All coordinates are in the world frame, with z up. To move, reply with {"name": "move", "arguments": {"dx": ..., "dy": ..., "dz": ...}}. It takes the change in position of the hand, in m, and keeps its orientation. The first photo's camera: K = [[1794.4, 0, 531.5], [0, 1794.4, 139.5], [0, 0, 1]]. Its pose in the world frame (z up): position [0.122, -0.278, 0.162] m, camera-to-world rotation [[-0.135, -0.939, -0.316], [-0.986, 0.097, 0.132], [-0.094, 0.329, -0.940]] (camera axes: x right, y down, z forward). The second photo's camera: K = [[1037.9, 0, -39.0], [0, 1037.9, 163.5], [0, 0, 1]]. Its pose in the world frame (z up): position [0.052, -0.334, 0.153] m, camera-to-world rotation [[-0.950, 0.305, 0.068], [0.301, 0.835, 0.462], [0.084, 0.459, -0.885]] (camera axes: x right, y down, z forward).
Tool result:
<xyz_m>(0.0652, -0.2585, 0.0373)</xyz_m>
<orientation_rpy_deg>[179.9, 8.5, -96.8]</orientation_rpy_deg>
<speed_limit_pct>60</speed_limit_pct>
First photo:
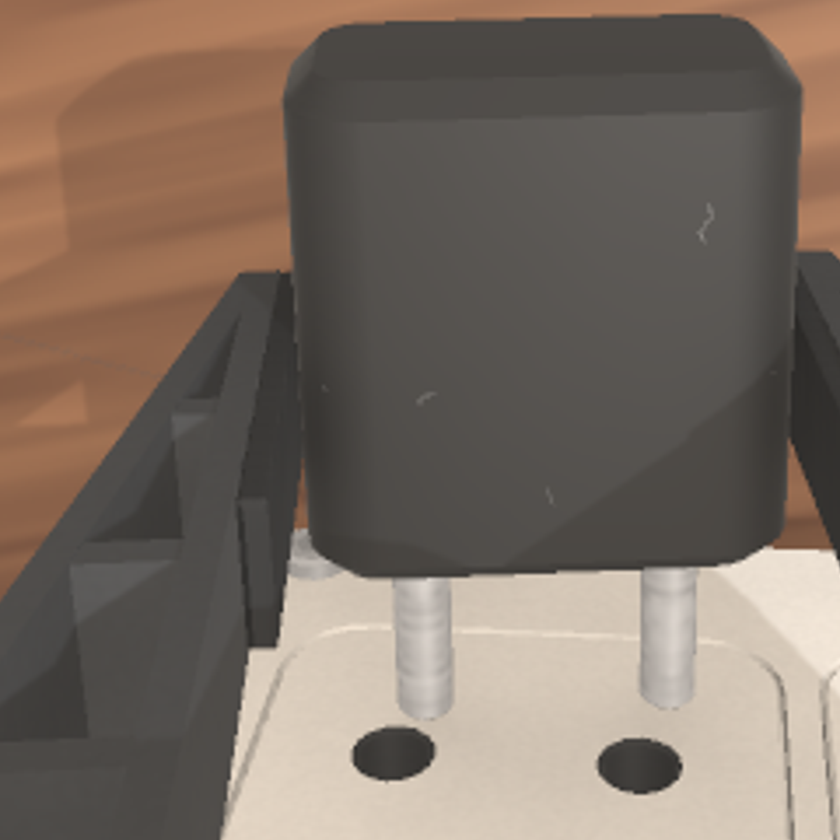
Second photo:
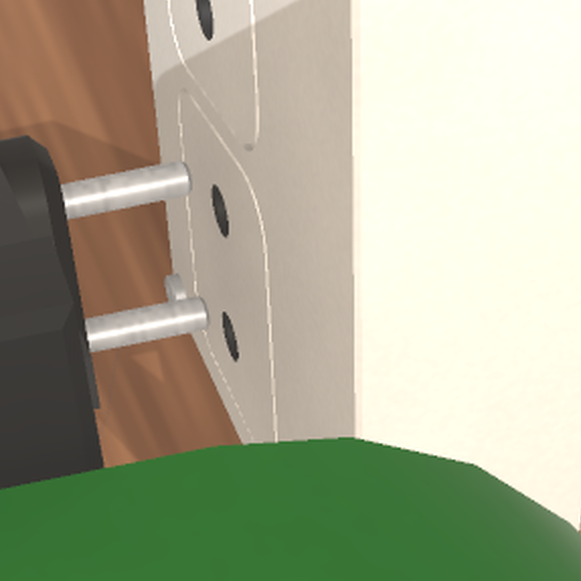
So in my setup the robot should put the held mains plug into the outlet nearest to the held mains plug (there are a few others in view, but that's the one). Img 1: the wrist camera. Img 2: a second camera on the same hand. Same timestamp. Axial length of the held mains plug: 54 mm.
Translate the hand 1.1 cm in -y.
{"name": "move", "arguments": {"dx": 0.0000, "dy": -0.0110, "dz": 0.0000}}
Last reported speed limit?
60%
